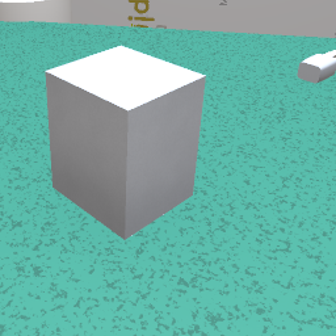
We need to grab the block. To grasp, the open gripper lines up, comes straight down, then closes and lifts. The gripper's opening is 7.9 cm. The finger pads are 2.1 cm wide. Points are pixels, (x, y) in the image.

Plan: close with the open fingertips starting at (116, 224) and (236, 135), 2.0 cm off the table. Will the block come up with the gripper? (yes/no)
yes
